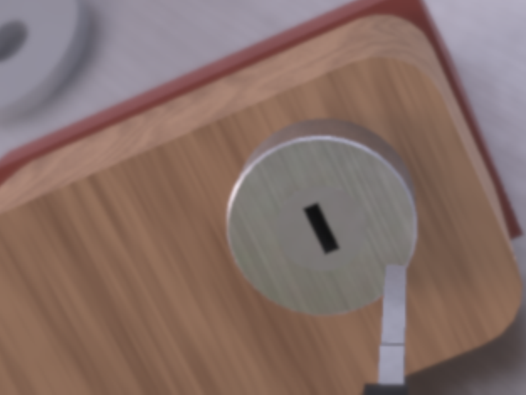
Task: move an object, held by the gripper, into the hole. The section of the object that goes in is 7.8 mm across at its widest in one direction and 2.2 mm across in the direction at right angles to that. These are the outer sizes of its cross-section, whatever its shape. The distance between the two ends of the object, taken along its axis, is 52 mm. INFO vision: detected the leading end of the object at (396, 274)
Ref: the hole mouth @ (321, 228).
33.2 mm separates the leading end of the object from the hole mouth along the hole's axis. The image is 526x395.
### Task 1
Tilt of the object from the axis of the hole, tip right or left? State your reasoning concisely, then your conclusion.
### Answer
Tip at (396, 274)
10 mm back along its center line: (394, 324)
If it were straight, that would be at (397, 323)
The difference has a component of 2.8 px left
At about 9.9 px/mm, that's 2.8 / 9.9 = 0.3 mm
Its tail end leans asin(0.3 / 10) = 2° that way, so its tip points right
Answer: Right
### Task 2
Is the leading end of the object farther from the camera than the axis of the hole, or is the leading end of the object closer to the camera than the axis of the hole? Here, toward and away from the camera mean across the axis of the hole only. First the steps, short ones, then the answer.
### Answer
Tip at (396, 274), hole at (321, 228)
Gap along the axis ≈ 33.2 mm
Pushed straight in, it lands at (394, 165)
Its miss has a component of 68.9 px closer to the camera
Scale that way ≈ 6.26 px/mm
Offset = 68.9 / 6.26 = 11.0 mm
Answer: Closer
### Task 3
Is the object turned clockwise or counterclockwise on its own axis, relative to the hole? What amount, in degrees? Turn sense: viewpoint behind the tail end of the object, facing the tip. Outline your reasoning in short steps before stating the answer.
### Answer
Across its tip, its midline runs from (386, 274) to (406, 274)
Matched to the hole, that would run from (387, 278) to (405, 271)
So it's rolled about 24° clockwise
Answer: Clockwise, 24 degrees
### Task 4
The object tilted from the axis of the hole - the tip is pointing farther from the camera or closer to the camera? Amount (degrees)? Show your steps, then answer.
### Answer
Tip at (396, 274)
10 mm back along its center line: (394, 324)
If it were straight, that would be at (397, 323)
The difference has a component of 1.5 px farther from the camera
At about 9.12 px/mm, that's 1.5 / 9.12 = 0.2 mm
Its tail end leans asin(0.2 / 10) = 1° that way, so its tip points closer to the camera
Answer: Closer, 1 degree
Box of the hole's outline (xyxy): [302, 201, 340, 254]
